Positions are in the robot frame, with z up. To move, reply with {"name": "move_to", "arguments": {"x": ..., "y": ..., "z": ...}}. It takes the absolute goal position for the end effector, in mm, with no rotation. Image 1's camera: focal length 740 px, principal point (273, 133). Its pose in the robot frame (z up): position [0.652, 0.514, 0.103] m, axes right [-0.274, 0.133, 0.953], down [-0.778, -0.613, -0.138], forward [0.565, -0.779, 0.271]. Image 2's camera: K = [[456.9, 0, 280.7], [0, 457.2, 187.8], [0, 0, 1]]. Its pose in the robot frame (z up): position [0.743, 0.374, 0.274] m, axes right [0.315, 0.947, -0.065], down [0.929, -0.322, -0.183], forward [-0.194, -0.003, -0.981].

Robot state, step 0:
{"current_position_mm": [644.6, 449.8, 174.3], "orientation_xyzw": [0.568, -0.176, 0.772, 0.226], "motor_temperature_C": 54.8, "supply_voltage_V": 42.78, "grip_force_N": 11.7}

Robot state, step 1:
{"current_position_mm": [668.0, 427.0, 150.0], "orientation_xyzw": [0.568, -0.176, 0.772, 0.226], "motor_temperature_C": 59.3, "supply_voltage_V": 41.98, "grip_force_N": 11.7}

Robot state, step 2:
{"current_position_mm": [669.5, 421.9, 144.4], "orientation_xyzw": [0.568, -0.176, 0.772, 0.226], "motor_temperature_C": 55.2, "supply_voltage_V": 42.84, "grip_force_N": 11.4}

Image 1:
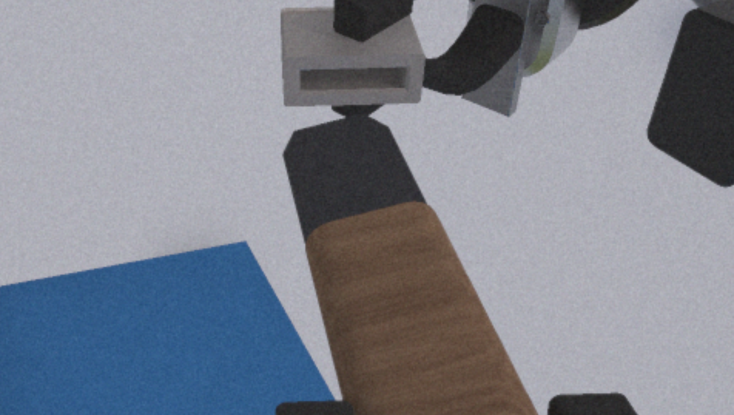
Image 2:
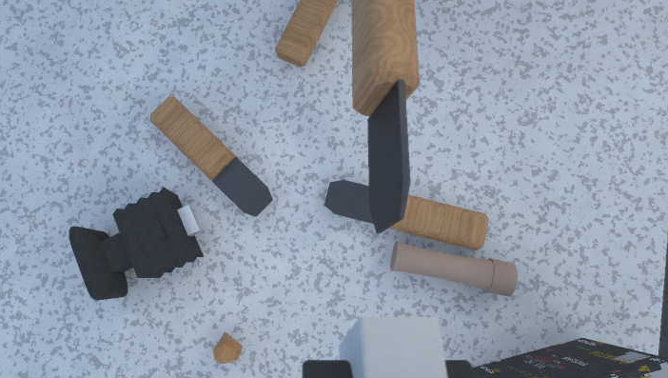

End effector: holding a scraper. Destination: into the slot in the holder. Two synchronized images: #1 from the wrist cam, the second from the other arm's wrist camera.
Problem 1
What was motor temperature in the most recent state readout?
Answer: 55.2 C
